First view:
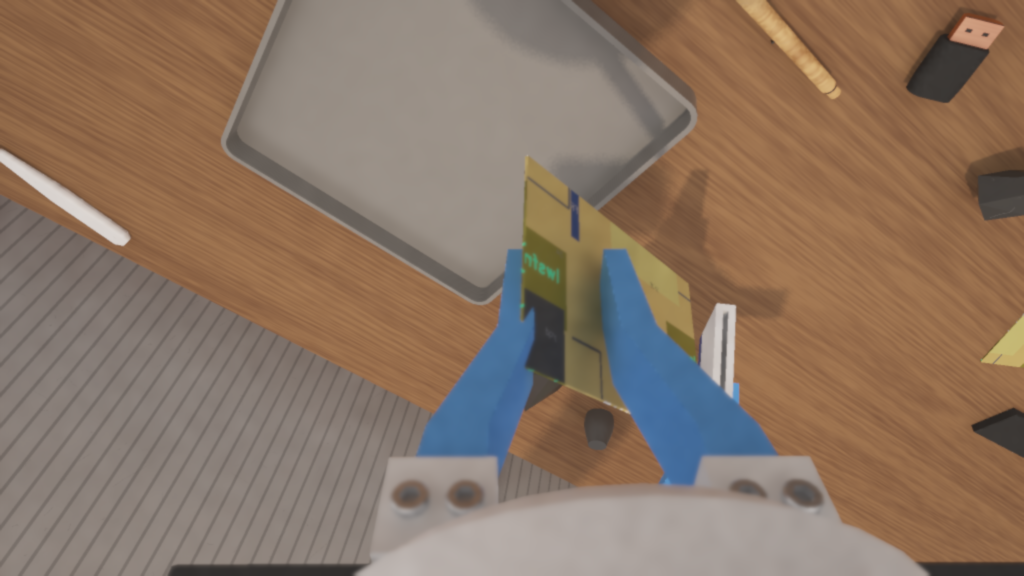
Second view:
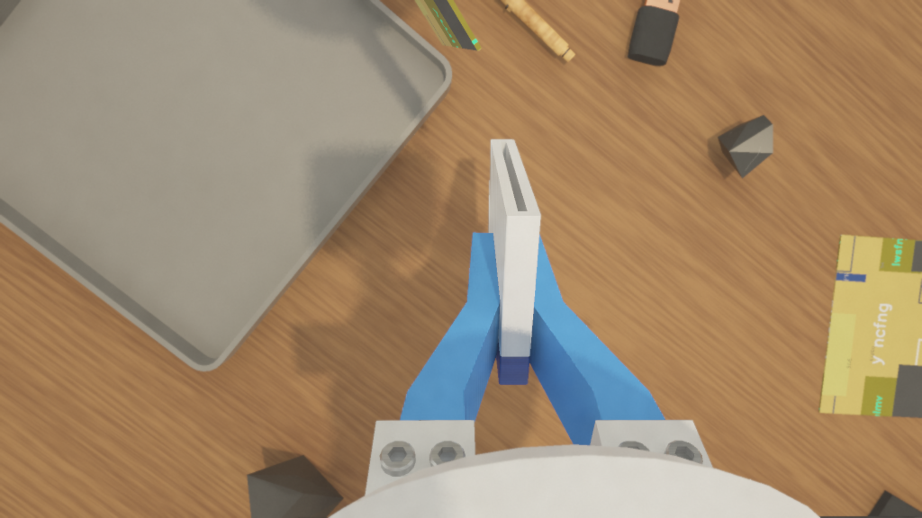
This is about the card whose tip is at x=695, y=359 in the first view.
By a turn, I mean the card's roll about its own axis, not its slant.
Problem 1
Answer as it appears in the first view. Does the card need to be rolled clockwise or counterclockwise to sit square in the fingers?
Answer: Counterclockwise
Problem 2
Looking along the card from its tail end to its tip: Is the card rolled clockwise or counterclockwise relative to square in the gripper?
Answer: Clockwise
